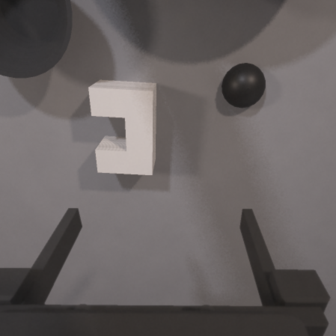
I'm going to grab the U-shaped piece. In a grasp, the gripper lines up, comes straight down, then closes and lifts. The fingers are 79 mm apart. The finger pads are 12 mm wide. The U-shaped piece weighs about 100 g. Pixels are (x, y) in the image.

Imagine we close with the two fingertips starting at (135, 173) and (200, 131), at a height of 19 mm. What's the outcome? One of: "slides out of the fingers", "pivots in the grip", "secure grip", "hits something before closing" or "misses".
slides out of the fingers
